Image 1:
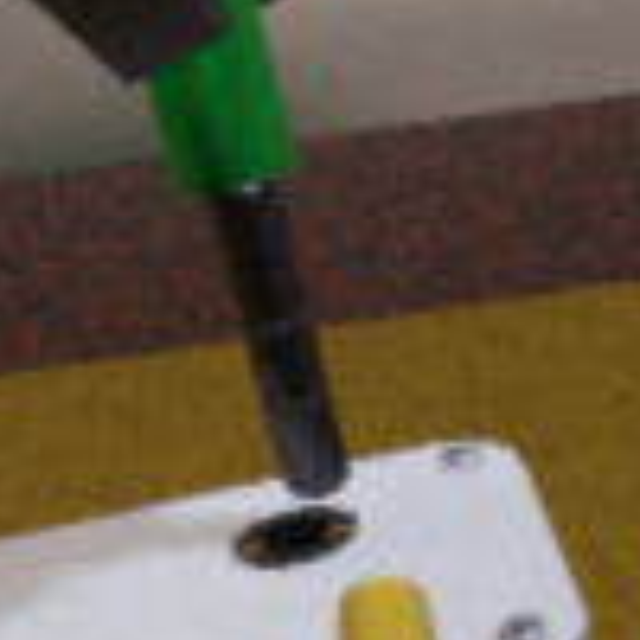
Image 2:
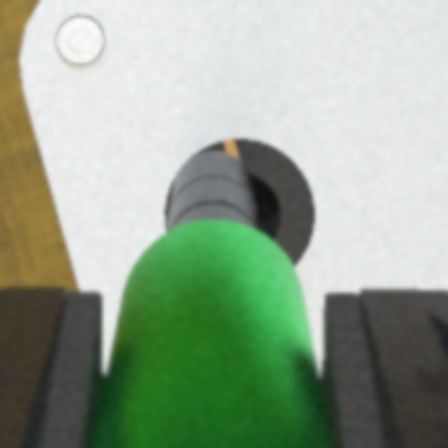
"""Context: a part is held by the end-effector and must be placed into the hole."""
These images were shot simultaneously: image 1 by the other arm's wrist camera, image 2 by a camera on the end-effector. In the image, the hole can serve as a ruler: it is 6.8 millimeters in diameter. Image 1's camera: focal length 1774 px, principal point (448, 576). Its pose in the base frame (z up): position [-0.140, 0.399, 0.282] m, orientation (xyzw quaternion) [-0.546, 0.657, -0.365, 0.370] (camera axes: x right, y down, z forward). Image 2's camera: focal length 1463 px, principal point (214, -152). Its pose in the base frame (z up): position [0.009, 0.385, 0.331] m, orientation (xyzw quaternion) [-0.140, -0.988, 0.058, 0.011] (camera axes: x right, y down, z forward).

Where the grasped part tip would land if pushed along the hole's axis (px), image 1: (329, 523)
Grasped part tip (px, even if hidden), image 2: (213, 188)
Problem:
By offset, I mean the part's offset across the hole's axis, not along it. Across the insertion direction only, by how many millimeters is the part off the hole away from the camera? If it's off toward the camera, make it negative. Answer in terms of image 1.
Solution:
+1 mm
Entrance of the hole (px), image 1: (295, 536)
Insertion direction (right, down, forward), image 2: [-0.03, 0.03, 1.00]
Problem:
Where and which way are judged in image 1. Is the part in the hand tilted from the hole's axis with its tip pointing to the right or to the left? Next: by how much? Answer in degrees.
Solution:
Right, 2 degrees
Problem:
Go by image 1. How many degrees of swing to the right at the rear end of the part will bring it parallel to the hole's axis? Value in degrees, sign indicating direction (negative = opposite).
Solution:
+2
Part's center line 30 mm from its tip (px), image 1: (237, 175)
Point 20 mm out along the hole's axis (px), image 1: (246, 337)
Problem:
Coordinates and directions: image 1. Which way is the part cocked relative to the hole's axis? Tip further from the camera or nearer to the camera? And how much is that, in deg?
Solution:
Nearer, 2 degrees
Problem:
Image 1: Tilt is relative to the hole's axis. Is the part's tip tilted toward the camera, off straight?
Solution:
Yes.
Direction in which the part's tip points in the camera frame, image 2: [0.00, -0.01, 1.00]
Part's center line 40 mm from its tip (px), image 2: (212, 377)
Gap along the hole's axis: 4 mm
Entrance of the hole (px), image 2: (239, 215)
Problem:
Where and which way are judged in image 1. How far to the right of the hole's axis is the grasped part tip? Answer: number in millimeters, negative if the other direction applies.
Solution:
+3
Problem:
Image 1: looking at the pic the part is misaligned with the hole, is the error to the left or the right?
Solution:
to the right
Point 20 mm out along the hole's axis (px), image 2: (253, 280)
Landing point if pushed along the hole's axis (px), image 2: (212, 180)
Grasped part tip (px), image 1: (321, 489)
